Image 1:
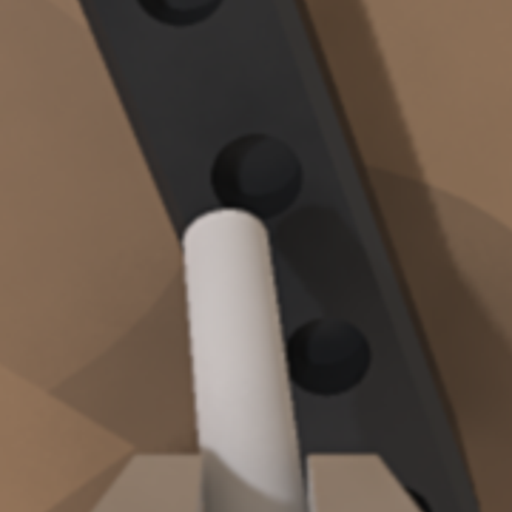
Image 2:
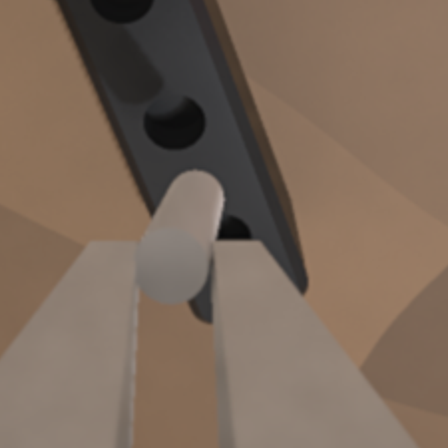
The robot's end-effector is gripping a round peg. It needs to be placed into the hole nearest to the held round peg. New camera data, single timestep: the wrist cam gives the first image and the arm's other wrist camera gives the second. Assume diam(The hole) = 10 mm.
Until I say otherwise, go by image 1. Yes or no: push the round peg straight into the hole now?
No. Tilt the round peg's rear end 6° left and 21° to the near side, pivoting on its tip. Move the round peg 3.0 mm right and 1.3 mm to the far side. Then push it straight in.
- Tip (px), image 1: [225, 241]
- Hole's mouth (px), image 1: [256, 177]
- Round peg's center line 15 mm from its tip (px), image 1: [239, 366]
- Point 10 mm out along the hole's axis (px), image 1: [256, 213]
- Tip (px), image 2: [195, 198]
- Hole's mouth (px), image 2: [174, 122]
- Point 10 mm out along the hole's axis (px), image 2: [174, 153]
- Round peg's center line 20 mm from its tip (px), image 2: [182, 231]
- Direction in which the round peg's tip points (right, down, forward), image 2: [0.10, 0.02, 1.00]
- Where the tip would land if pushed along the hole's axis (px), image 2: [193, 130]
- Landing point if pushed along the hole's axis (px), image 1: [229, 165]
